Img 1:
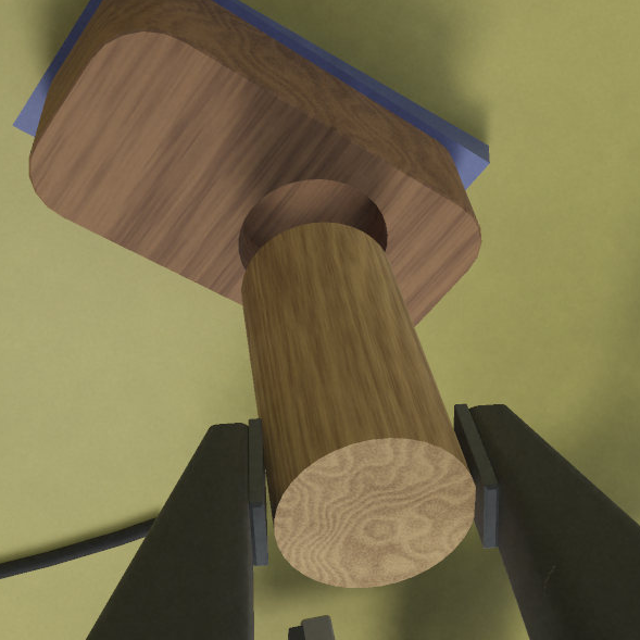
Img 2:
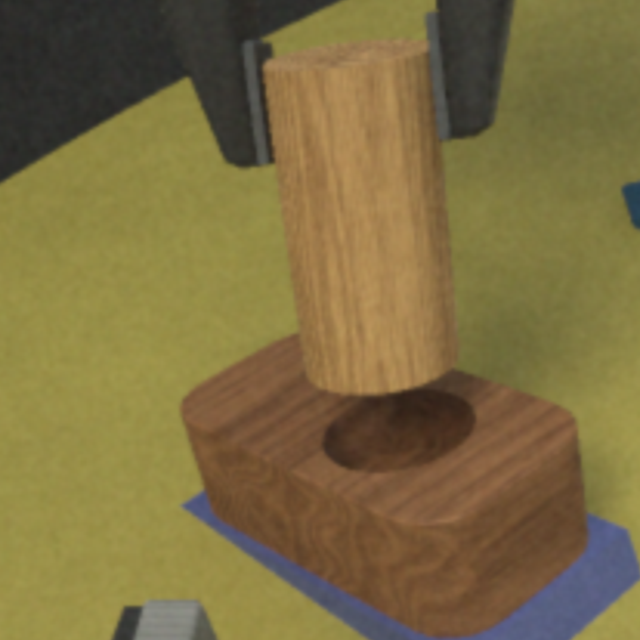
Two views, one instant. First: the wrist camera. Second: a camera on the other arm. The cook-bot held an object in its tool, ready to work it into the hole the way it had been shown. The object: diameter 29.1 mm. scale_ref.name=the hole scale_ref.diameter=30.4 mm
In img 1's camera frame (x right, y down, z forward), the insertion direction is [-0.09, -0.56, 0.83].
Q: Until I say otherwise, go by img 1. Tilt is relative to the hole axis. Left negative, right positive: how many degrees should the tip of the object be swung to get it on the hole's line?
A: 3°

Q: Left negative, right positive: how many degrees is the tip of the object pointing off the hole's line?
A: -3°

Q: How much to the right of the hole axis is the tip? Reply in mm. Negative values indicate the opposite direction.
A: 0

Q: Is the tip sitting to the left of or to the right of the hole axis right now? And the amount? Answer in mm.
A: 0 mm

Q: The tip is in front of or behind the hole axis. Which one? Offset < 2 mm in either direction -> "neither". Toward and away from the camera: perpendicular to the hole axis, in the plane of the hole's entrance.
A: neither

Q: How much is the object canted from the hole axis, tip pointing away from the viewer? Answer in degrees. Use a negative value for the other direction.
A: 3

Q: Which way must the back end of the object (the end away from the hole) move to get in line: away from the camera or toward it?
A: Away from the camera
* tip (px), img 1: (317, 288)
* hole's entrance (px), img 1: (313, 243)
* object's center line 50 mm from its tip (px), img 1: (366, 476)
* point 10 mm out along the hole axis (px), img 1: (317, 272)
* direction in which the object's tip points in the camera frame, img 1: [-0.14, -0.50, 0.86]
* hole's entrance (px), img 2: (398, 428)
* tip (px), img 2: (382, 360)
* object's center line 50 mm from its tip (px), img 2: (353, 97)
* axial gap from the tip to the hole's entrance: 15 mm
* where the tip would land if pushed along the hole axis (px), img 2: (396, 428)
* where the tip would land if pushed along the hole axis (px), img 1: (310, 242)

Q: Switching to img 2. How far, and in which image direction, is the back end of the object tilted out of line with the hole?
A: 4° to the right

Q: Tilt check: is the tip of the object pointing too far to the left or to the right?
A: left
